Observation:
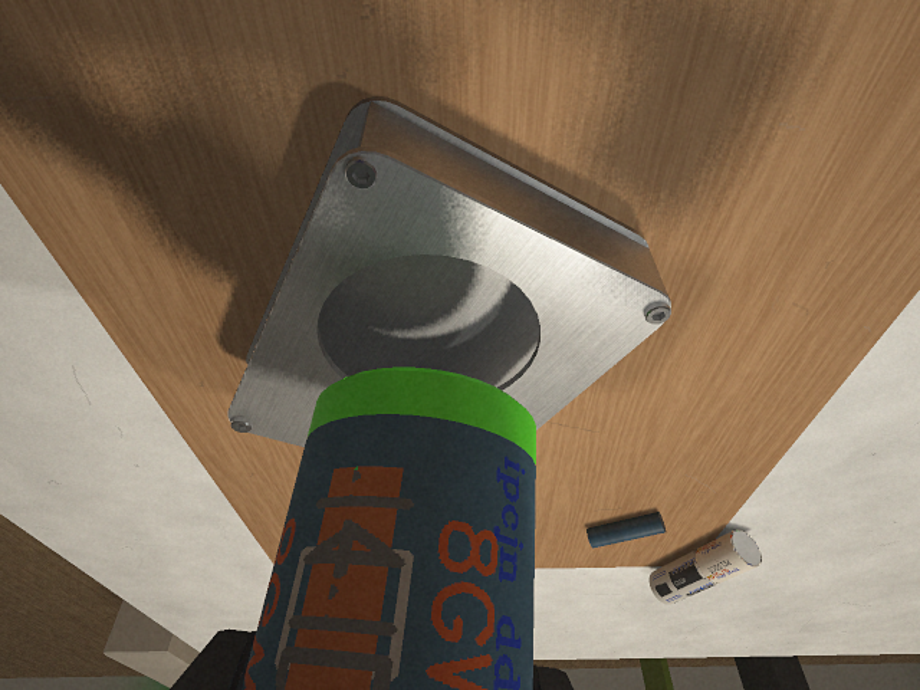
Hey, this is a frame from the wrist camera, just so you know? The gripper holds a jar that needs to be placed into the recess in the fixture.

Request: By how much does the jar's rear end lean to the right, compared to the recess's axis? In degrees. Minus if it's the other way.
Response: -5
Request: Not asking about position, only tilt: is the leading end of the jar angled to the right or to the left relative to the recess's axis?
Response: right
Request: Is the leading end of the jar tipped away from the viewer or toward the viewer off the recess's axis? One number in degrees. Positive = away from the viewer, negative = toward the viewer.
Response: -10
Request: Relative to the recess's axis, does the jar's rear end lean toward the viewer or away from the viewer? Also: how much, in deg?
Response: 10° away
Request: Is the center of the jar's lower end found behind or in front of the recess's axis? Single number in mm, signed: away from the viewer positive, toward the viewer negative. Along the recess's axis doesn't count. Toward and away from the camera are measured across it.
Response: 7
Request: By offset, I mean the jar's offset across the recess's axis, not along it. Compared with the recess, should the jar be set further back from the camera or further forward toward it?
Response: Further forward
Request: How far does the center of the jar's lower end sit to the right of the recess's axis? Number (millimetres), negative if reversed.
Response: 0
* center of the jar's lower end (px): (427, 418)
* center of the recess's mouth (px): (429, 342)
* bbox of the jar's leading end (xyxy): [326, 367, 528, 456]
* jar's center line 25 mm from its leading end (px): (414, 515)
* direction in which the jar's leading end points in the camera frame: [0.09, -0.84, 0.54]
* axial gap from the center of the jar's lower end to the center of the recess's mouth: 21 mm
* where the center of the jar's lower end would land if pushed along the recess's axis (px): (429, 358)
